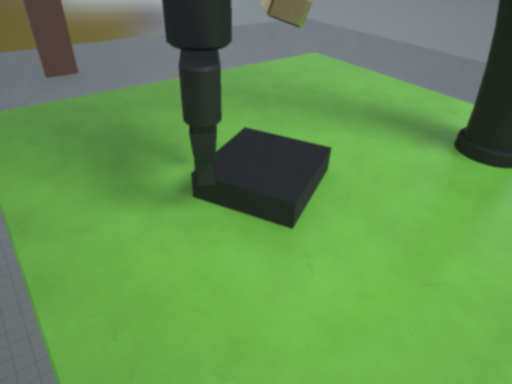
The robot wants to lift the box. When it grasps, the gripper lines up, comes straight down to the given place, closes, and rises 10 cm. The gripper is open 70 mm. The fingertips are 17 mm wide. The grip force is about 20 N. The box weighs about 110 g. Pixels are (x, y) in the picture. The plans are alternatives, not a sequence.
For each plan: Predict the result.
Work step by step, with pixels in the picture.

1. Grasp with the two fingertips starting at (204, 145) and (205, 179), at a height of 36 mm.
Way in: clear.
Between the pads: nothing. They close 5 mm short of it.
Answer: The fingers miss it, and close on air.

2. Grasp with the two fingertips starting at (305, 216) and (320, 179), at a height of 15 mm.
Way in: a finger hits the box at (314, 163).
Answer: A finger hits the box on the way in.
